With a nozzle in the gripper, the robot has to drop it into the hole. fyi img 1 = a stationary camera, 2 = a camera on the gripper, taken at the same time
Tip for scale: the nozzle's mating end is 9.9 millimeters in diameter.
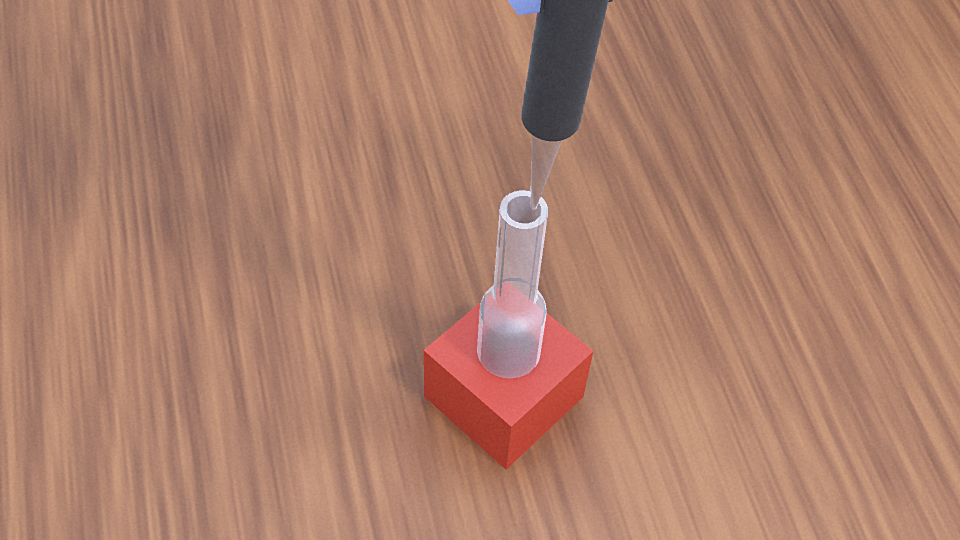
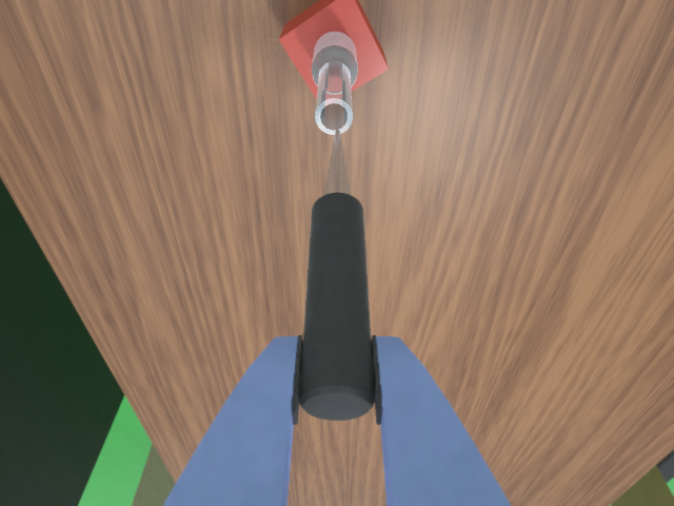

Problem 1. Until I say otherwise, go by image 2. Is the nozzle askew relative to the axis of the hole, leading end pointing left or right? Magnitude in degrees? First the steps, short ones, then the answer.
Leading end at (337, 132)
50 mm back along its center line: (337, 219)
If it were straight, that would be at (338, 204)
The difference has a component of 0.3 px left
At about 3.31 px/mm, that's 0.3 / 3.31 = 0.1 mm
Its back end leans asin(0.1 / 50) = 0° that way
=> 0°
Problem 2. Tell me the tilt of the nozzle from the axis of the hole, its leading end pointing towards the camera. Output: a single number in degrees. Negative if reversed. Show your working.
If it were straight, the nozzle would be seen about 24° from end-on
It's seen about 31° from end-on
Its back end leans 31 - 24 = 7° away from the camera, so its leading end points towards the camera
=> 7
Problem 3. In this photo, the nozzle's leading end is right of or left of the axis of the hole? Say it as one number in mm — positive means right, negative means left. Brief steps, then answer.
Leading end at (337, 132), hole at (334, 117)
Gap along the axis ≈ 5.5 mm
Pushed straight in, it lands at (337, 126)
Its miss has a component of 3.9 px right
Scale that way ≈ 2.54 px/mm
Offset = 3.9 / 2.54 = 1.5 mm
=> 1.5
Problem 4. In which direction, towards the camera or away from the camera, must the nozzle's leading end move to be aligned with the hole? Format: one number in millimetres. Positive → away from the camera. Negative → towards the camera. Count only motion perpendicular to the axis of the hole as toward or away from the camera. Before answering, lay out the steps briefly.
Image 2: leading end at (337, 132), hole at (334, 117)
Image 1: leading end at (533, 207), hole at (524, 209)
Let g be the gap along the axis, d the offset away from image 2's camera, and s the offset to the right in image 2
s ≈ 1.5 mm
In image 2 it looks 5.5 mm out along the axis: 0.38 g + 0.92 d - 0.01 s = 5.5
In image 1 it looks 1.0 mm out along the axis: 0.61 g - 0.74 d + 0.28 s = 1.0
Solving: g = 5.5 mm, d = 3.7 mm
=> -3.7
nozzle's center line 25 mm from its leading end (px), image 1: (542, 161)
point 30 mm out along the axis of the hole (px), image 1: (530, 145)
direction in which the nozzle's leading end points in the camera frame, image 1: [-0.06, 0.47, 0.88]
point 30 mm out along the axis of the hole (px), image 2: (333, 152)
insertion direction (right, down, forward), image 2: [0.00, -0.65, 0.76]
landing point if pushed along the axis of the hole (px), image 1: (532, 218)
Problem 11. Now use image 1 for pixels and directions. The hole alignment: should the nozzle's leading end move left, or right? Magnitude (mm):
2.8 mm left
